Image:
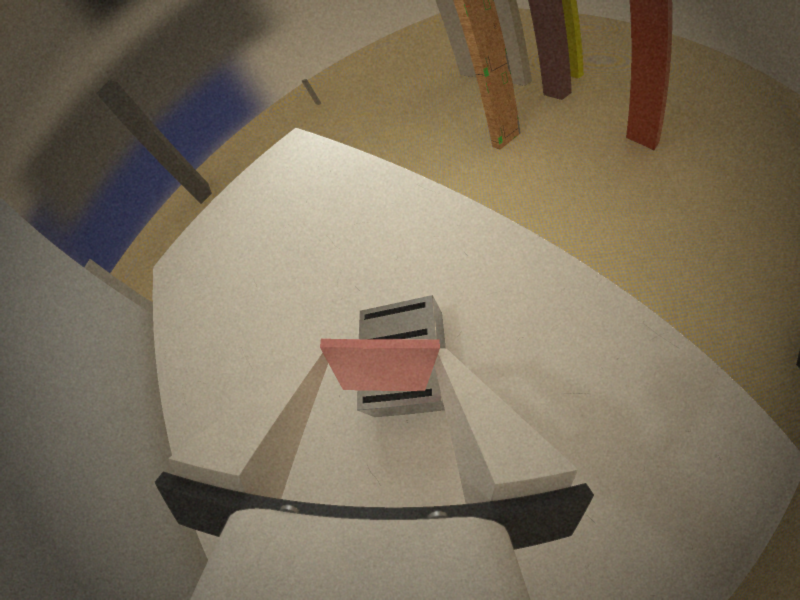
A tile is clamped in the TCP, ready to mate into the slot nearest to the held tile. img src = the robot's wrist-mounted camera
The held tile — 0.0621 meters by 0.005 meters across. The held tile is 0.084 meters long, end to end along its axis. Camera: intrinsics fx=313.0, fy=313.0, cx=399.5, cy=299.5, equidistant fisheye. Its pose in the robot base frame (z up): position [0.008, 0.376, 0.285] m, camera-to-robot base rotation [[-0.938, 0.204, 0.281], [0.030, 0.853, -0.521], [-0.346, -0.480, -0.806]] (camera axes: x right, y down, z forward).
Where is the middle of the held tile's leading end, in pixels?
(383, 387)
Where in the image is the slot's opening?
(396, 396)
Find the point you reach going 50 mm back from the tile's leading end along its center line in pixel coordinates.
(381, 365)
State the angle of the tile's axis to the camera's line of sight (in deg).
16°
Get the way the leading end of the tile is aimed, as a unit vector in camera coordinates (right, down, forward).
[-0.02, 0.52, 0.85]
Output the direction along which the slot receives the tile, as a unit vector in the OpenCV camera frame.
[0.35, 0.48, 0.81]
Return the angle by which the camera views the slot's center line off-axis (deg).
25°
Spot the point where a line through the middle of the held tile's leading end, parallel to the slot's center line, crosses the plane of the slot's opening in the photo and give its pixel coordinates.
(398, 396)
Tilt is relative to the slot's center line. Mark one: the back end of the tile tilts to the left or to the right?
right
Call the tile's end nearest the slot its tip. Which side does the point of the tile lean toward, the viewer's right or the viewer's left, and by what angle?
The viewer's left, 21°
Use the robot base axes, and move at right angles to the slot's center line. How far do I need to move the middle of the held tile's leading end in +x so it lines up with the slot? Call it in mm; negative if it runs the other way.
3
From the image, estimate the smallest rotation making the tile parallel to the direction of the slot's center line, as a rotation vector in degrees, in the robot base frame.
[0, 21, 0]
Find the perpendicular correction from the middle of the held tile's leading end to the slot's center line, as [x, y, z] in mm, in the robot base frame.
[2.7, -0.5, 0.0]
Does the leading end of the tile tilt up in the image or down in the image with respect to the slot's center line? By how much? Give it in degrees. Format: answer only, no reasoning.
Down, 1°
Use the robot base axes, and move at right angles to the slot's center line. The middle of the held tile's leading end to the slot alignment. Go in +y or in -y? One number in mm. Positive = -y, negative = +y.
1
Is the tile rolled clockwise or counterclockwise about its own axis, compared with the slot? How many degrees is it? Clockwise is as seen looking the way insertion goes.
Clockwise, 1°
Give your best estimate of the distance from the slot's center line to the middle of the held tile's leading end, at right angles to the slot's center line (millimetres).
3 mm
